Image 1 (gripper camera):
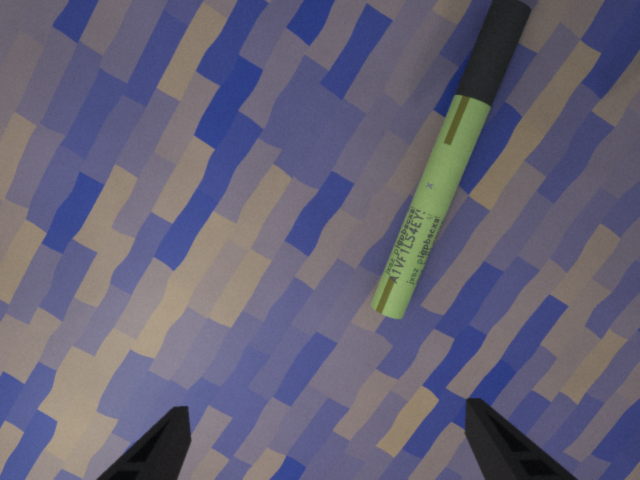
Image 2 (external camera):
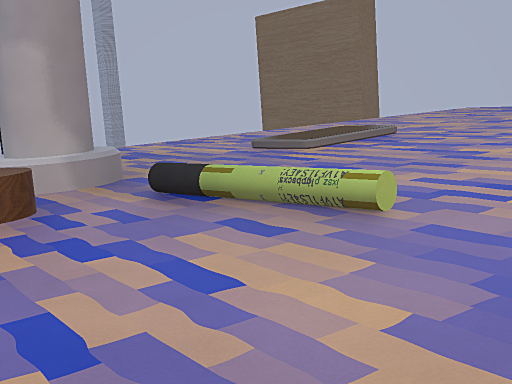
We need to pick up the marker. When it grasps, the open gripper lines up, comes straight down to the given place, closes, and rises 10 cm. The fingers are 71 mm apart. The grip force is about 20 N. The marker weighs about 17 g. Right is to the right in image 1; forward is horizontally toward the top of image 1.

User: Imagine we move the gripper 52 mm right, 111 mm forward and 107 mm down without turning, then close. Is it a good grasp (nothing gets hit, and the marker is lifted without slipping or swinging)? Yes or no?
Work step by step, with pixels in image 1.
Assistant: Open fingertips: (363, 43) and (530, 38)
Their height above the table: 3 mm
Way in: clear.
The fingers overlap it by 13 mm from their tips.
Width at the pads: 18 mm
Once gripped, the pads press on it head-on.
Weight: about 17 g
Center of mass: (445, 167), 57 mm horizontally from the middle of where it's gripped
The pads can hold that.
Answer: Yes

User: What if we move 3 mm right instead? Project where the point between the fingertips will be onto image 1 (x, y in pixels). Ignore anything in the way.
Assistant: (339, 419)

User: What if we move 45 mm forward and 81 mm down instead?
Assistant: (324, 202)

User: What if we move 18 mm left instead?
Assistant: (256, 419)

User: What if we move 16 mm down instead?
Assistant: (326, 387)

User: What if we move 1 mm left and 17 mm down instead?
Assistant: (321, 387)

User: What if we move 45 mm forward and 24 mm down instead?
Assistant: (326, 228)
